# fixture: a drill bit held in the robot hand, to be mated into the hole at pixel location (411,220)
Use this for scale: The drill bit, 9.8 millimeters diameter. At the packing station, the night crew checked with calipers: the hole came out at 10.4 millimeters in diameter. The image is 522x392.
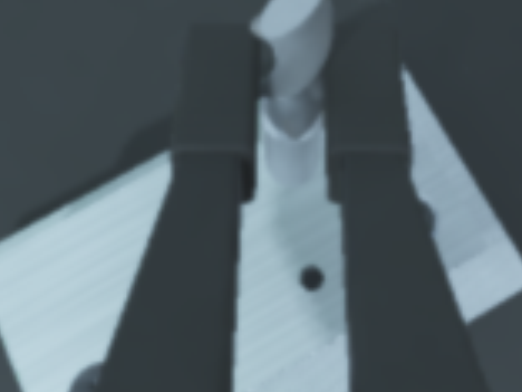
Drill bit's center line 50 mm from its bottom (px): [292, 77]
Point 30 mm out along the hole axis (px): [421, 201]
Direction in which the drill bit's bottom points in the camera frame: [0.00, 0.43, 0.90]
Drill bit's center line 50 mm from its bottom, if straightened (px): [273, 98]
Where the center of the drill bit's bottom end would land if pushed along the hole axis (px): [299, 185]
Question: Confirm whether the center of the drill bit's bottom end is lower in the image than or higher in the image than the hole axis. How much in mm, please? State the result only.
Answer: Higher, 7.3 mm
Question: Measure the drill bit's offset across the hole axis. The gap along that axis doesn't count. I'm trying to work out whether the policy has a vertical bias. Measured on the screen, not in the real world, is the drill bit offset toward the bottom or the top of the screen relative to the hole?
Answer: Top
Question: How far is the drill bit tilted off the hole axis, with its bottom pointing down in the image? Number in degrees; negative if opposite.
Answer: +3
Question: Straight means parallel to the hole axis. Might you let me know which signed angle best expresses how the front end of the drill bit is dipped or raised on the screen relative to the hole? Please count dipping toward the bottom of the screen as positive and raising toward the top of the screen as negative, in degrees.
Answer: +3°
